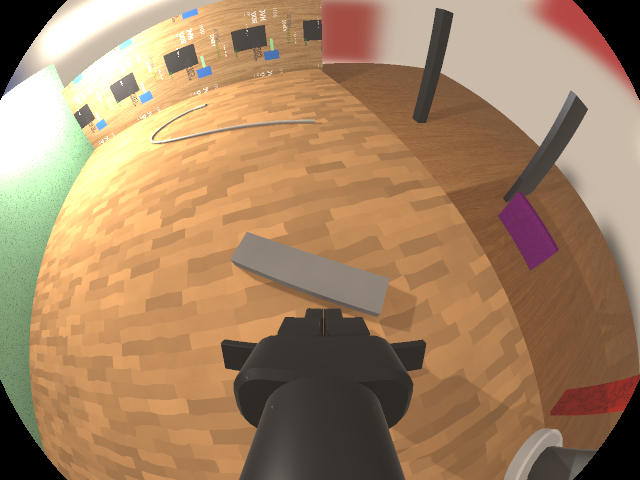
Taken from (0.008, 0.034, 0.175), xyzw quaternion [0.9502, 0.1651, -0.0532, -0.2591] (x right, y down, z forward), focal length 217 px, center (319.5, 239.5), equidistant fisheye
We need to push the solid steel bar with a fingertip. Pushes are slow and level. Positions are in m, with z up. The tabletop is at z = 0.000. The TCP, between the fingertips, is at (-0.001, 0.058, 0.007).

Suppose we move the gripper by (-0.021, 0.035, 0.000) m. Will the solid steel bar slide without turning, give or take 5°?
No

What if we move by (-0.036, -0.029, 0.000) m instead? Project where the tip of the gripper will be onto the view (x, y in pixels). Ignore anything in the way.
(266, 339)

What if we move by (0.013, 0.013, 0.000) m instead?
(345, 313)
